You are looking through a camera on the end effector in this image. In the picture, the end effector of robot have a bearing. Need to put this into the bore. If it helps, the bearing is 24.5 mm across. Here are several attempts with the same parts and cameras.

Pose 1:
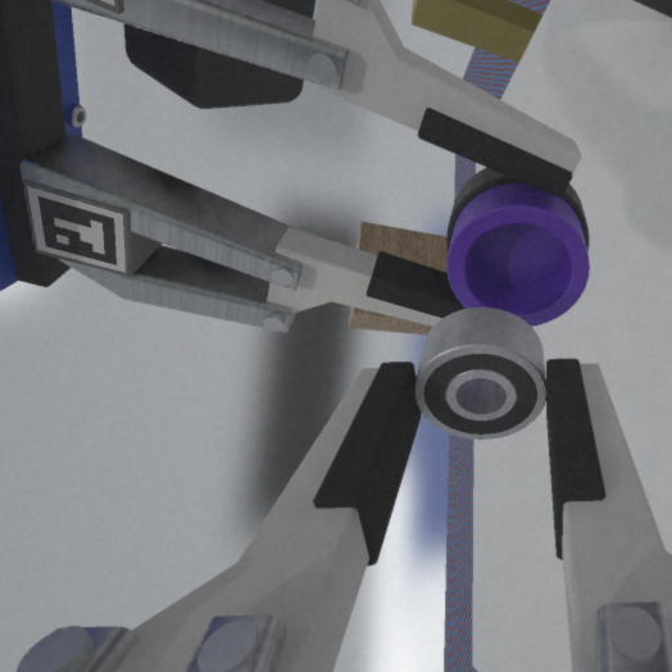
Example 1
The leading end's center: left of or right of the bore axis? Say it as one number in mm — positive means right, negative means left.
-6.9
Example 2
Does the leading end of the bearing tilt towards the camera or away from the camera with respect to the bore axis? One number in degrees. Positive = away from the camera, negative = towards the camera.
+2
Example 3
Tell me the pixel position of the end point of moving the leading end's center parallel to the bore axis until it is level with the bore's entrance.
(488, 297)

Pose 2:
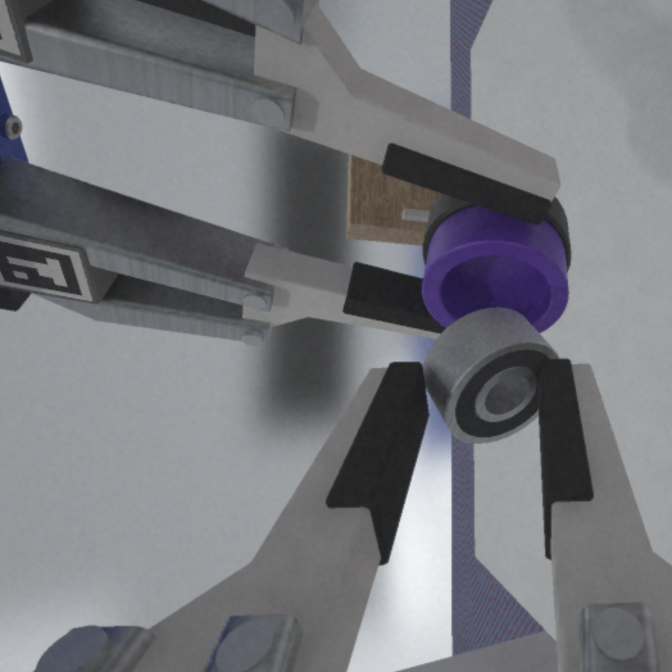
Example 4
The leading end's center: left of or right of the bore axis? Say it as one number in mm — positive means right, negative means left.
-2.5
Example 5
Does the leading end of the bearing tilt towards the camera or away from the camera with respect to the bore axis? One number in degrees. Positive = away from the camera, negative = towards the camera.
+14
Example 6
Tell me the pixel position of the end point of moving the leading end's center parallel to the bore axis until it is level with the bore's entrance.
(484, 299)

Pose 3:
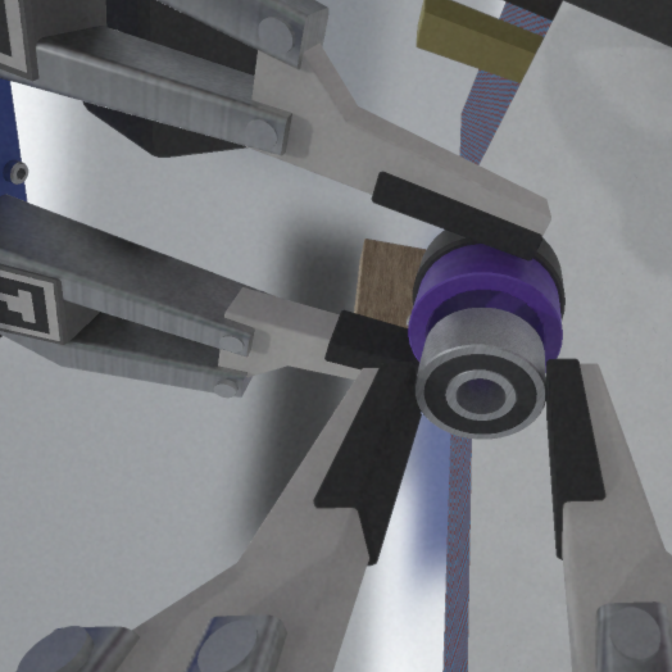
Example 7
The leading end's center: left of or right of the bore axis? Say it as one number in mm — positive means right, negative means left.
0.0
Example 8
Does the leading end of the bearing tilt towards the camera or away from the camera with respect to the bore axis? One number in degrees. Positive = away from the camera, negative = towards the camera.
0
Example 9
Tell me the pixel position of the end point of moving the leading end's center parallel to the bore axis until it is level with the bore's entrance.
(486, 340)

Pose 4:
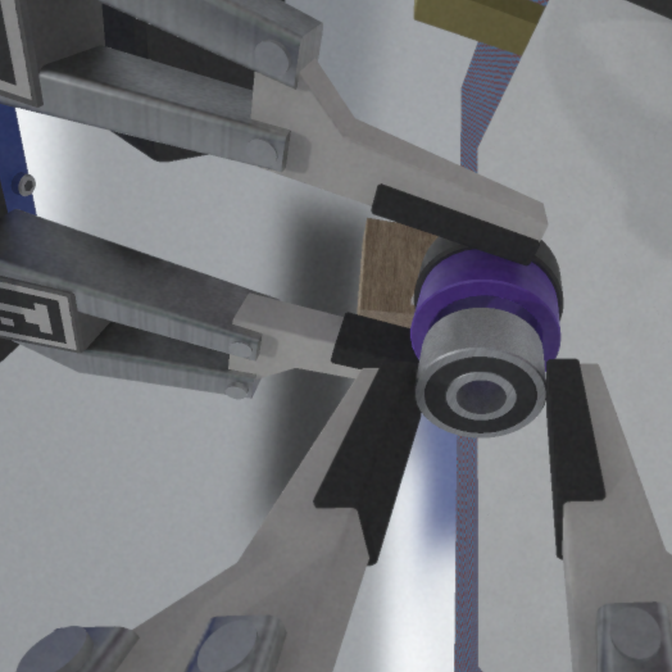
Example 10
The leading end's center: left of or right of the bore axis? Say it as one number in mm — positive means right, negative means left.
-0.4
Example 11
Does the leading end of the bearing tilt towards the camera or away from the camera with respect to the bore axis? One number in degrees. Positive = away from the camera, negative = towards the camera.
0
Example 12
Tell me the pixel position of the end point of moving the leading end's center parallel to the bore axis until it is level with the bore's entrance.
(485, 332)

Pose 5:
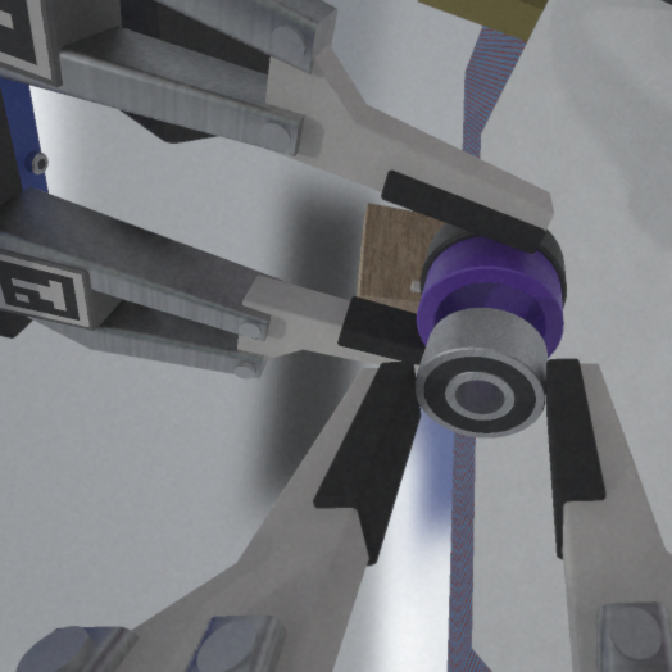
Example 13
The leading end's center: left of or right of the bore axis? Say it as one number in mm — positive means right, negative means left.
-0.2
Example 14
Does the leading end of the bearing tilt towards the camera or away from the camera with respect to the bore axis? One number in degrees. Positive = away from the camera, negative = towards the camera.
+1
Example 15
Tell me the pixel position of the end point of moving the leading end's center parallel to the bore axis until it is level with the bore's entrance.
(490, 321)

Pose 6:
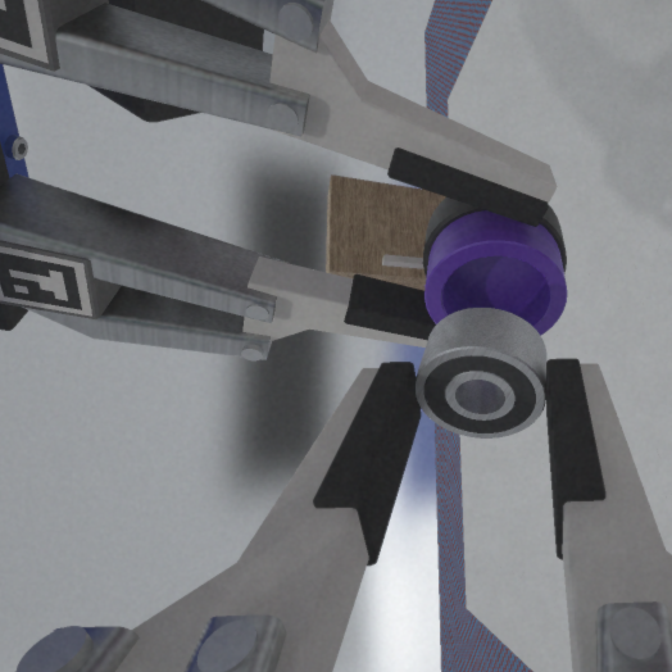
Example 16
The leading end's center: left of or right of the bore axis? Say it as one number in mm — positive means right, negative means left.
-2.4
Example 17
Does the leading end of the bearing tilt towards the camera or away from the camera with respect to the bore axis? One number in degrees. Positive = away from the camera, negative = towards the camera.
+6
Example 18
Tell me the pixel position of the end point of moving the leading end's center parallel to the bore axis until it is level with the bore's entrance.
(486, 299)

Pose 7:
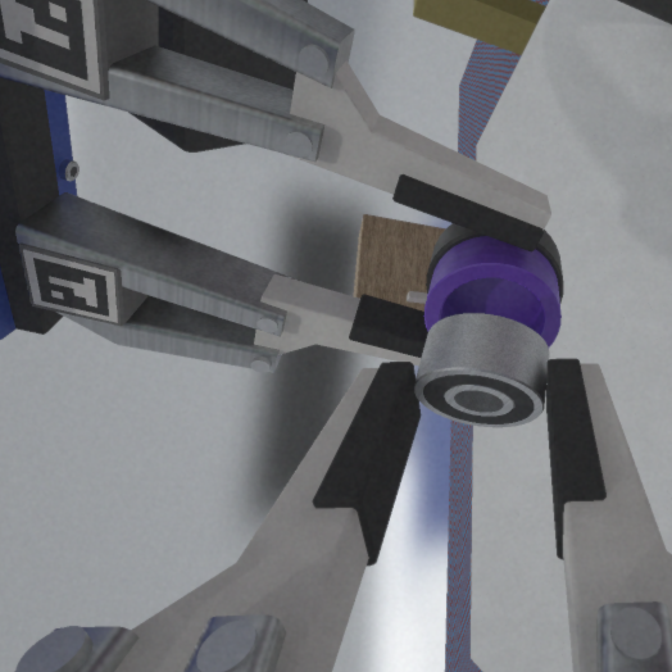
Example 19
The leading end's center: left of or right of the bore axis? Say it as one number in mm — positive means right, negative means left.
-0.6
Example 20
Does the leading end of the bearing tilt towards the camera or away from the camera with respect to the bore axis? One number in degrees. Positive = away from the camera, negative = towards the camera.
-17
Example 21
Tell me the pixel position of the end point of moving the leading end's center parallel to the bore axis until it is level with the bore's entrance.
(492, 295)

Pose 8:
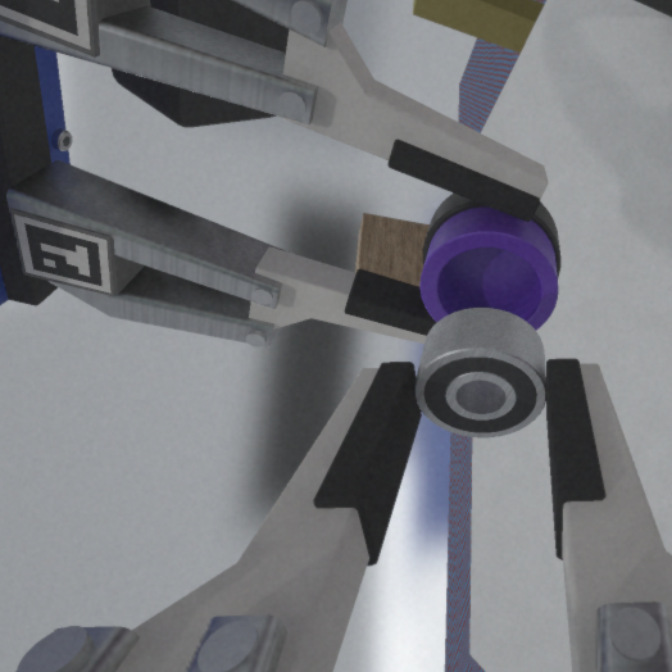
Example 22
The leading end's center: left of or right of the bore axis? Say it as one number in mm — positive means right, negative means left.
0.0
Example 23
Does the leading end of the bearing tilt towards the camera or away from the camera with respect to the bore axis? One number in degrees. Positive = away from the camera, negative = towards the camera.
0
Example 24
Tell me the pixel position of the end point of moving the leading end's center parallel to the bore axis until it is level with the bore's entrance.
(489, 293)
